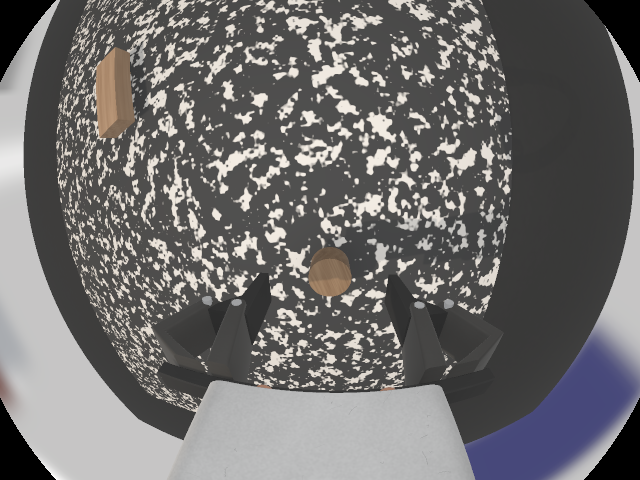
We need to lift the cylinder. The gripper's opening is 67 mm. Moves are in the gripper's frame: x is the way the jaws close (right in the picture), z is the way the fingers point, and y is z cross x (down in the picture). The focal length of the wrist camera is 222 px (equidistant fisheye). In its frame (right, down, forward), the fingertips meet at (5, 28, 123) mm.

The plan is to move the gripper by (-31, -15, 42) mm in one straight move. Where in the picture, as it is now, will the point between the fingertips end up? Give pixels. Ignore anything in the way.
(285, 240)

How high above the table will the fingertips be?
-3 mm

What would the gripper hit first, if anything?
The cylinder
